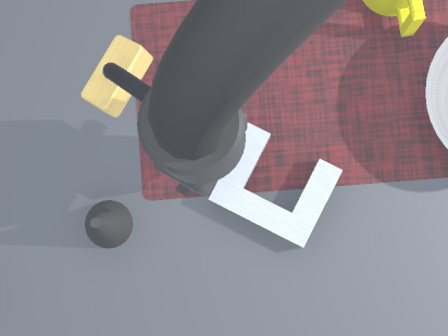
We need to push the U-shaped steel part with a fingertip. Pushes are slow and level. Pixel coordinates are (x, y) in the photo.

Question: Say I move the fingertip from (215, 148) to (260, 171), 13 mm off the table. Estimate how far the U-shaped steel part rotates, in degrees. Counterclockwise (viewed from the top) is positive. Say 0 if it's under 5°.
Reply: -7
